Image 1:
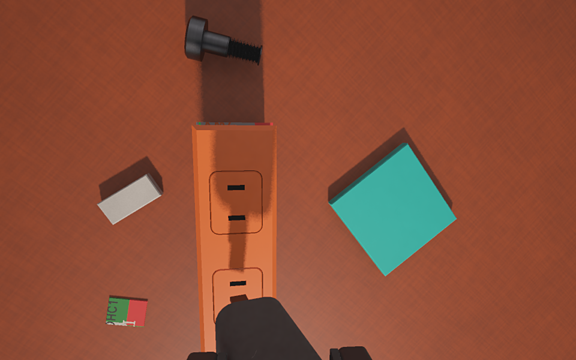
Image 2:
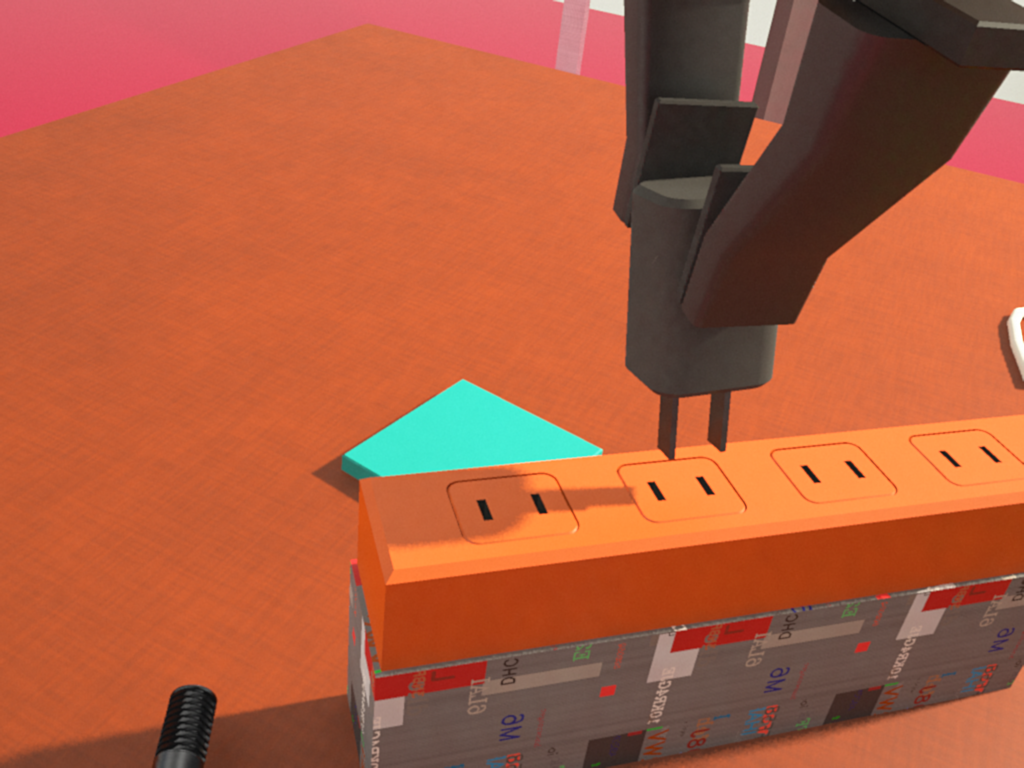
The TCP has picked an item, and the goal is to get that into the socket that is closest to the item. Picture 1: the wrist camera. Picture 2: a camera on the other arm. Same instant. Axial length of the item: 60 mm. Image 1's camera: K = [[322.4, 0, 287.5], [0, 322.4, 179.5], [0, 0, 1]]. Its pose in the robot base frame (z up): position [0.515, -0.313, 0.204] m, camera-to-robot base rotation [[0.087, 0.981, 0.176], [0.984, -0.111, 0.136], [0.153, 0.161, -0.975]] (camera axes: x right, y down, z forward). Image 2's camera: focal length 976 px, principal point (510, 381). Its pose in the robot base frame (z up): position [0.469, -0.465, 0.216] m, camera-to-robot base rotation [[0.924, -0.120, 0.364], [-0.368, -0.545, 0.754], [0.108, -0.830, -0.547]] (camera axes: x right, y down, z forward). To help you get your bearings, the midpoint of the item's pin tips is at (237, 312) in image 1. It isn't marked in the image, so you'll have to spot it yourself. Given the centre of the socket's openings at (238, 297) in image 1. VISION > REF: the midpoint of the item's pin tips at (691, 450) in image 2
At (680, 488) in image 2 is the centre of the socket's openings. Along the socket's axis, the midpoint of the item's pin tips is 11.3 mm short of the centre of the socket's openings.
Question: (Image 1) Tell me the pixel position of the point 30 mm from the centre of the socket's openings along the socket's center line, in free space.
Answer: (238, 342)
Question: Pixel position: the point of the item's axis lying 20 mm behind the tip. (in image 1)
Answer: (250, 340)
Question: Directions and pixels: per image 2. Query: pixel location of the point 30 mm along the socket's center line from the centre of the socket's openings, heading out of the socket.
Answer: (708, 382)
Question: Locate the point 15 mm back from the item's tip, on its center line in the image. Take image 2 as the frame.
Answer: (695, 390)
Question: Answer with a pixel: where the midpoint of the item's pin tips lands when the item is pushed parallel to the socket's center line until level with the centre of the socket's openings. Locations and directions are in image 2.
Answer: (681, 488)
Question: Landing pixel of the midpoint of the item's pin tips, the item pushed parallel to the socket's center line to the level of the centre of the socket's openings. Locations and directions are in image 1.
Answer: (237, 297)
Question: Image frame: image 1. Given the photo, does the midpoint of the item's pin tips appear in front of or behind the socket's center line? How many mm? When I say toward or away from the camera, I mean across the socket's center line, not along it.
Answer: 0.0 mm
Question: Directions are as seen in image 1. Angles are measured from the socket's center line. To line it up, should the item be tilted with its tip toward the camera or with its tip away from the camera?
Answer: Tilt it 3.3° with its tip toward the camera.
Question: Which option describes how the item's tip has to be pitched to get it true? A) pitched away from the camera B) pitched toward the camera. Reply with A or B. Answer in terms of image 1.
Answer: B
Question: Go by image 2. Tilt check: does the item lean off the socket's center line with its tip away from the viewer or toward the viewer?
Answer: toward
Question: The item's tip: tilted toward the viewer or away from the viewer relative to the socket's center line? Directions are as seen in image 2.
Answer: toward
